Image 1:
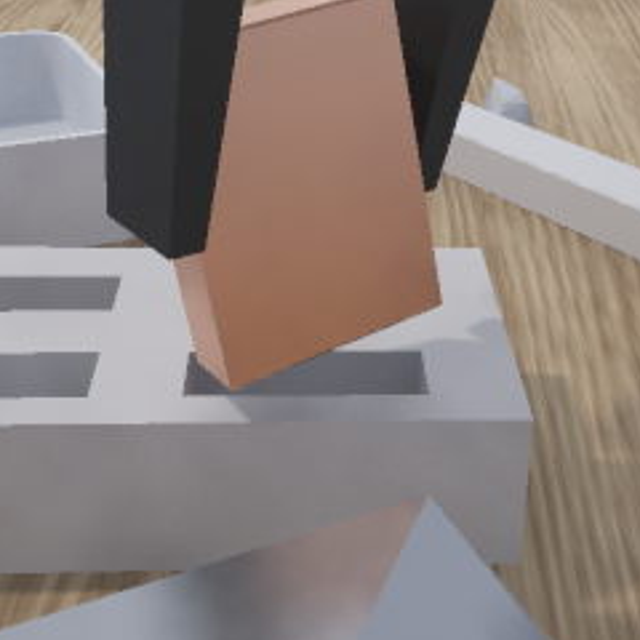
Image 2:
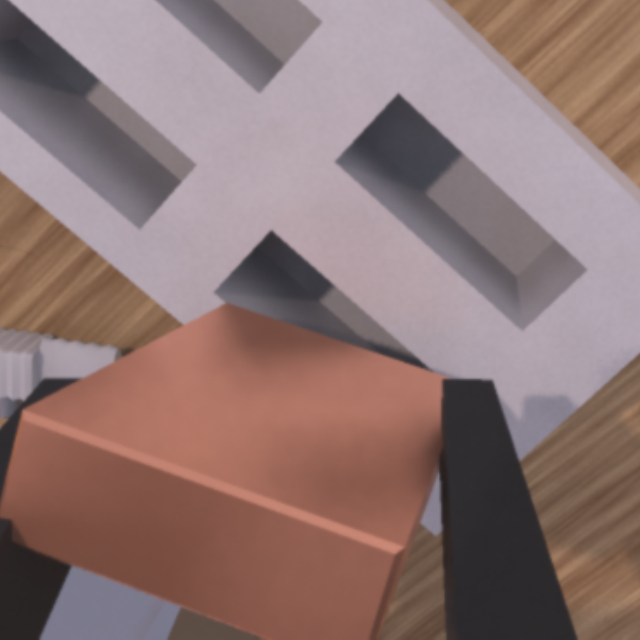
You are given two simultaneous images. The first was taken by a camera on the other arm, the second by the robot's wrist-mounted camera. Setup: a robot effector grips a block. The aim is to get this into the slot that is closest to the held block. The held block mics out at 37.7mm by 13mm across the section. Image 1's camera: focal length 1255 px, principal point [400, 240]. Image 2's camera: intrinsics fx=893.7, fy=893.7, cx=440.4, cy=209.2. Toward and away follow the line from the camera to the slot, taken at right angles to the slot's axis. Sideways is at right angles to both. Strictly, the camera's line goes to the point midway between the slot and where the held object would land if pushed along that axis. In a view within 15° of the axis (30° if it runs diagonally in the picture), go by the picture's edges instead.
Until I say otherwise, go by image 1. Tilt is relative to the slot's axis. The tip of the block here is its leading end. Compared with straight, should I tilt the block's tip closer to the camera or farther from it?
Farther from the camera.

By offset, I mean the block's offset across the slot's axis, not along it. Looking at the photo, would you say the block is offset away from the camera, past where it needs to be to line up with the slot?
No

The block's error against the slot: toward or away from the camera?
Toward

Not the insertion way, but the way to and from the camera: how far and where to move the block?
1.5 mm farther from the camera

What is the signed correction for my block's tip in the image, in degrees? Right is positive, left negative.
-11°

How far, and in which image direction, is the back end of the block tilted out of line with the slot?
11° to the left

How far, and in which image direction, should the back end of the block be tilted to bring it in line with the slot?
11° to the right

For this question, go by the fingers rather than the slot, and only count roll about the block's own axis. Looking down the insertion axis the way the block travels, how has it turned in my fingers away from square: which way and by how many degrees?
Clockwise, 16 degrees

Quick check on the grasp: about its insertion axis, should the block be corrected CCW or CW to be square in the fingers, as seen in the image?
CCW

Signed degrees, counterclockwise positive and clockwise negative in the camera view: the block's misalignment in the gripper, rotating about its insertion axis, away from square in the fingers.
-16°

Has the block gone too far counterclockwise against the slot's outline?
Yes

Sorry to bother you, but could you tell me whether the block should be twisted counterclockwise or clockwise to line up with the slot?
Clockwise

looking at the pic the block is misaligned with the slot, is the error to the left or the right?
to the right

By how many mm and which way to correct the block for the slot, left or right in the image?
2.5 mm left

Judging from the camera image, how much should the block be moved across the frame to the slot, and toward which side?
2.5 mm toward the left
